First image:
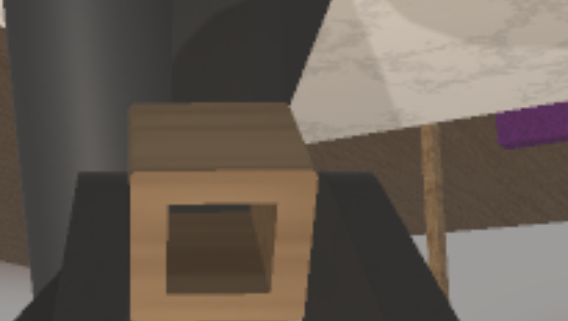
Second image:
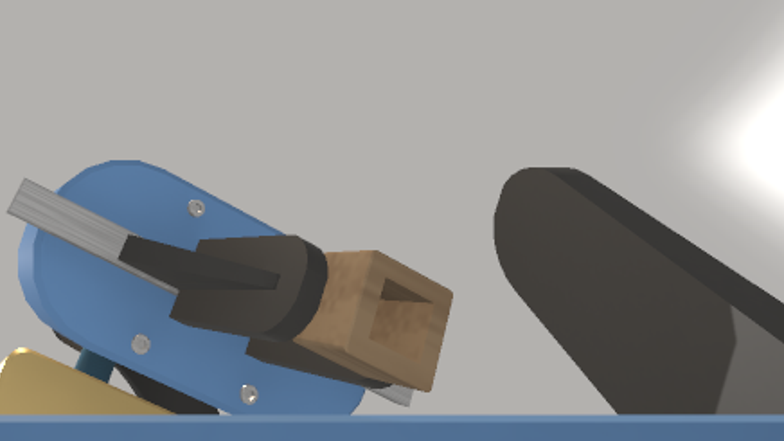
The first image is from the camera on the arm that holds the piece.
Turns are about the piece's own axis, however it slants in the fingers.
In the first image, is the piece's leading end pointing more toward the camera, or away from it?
away
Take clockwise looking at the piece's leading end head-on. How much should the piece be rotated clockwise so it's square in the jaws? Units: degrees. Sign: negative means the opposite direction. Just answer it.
0
